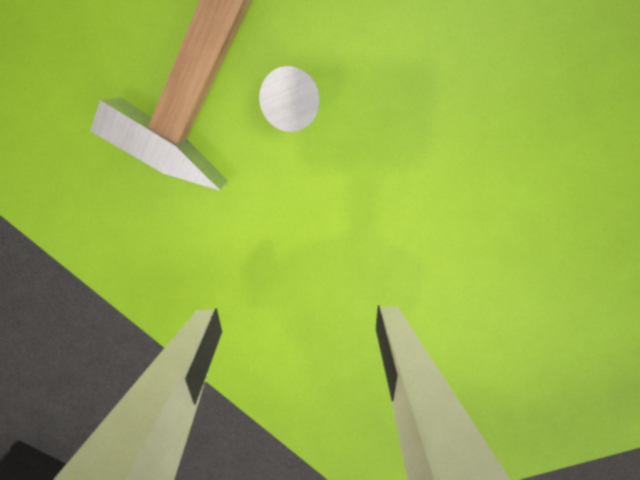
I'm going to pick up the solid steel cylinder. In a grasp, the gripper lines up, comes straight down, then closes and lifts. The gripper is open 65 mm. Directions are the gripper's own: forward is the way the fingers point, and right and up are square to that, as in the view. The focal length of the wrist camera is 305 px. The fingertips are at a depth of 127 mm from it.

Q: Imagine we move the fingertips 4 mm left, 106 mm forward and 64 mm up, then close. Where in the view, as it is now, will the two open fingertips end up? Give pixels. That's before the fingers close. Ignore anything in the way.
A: (244, 120) and (348, 118)

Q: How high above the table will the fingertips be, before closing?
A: 21 mm

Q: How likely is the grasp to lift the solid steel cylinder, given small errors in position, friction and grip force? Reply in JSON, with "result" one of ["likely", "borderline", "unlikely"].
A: {"result": "likely"}
